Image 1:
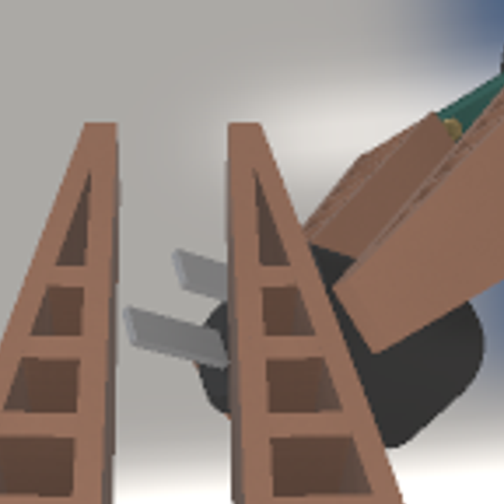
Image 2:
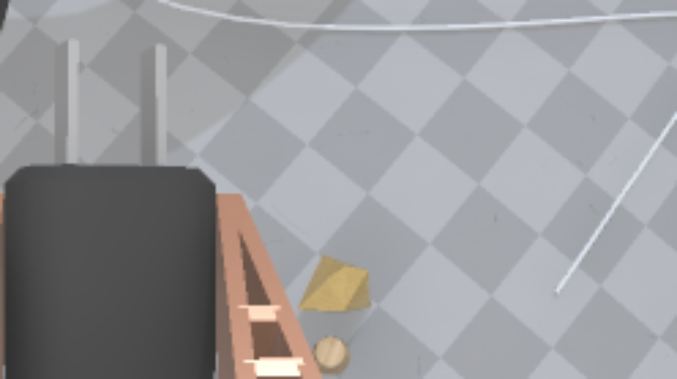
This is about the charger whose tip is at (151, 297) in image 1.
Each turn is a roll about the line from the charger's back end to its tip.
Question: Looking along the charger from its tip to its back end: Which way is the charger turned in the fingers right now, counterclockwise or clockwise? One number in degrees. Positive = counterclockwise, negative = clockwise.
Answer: 19
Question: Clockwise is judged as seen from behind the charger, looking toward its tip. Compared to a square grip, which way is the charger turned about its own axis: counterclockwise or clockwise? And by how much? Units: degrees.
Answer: Clockwise, 19°
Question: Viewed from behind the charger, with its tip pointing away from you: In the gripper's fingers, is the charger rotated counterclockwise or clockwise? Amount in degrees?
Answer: Clockwise, 19°
